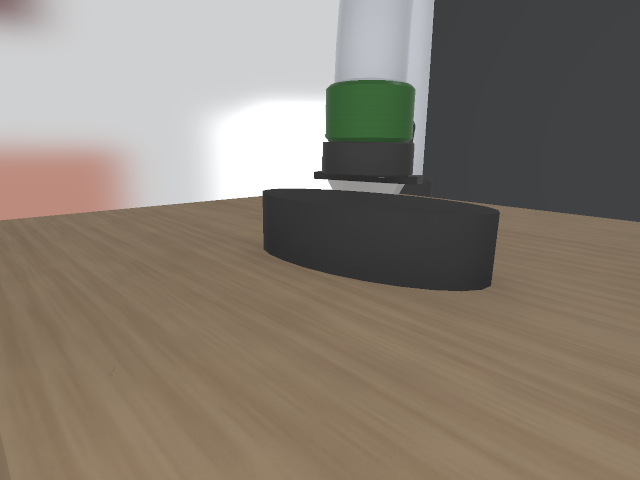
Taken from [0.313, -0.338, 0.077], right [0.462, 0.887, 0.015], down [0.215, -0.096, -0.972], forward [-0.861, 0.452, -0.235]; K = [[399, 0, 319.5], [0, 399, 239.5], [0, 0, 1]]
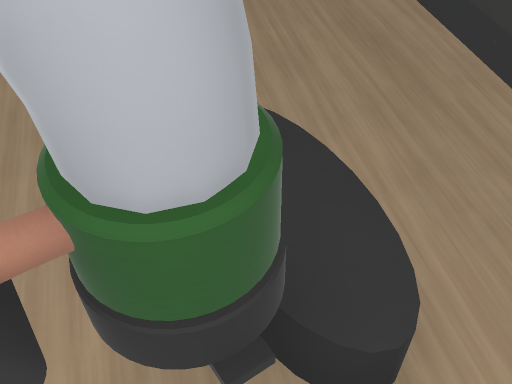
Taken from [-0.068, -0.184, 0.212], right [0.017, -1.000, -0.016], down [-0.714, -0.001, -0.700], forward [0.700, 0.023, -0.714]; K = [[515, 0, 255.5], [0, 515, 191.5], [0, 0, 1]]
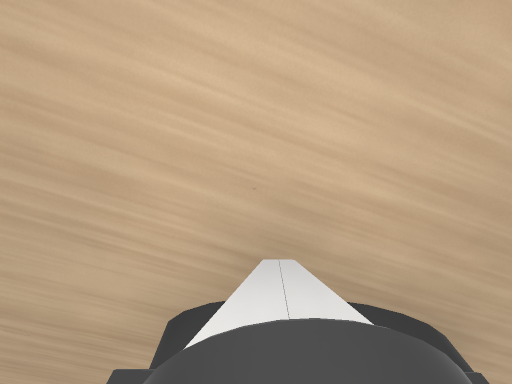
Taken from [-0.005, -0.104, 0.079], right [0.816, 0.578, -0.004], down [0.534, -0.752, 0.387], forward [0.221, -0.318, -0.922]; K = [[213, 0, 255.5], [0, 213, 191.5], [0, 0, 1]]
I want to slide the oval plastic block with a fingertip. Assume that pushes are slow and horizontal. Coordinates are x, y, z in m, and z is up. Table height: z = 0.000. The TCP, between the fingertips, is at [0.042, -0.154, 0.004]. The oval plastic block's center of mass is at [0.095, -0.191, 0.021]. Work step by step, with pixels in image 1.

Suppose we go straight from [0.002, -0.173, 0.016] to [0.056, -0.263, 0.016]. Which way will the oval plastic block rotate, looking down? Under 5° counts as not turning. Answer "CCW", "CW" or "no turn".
Center of mass: [362, 230]
Path: [321, 213] to [240, 235]
Looking along the push, its line passes 0.071 m right of the center of mass.
Pushing on the right turns it counterclockwise.
Answer: CCW
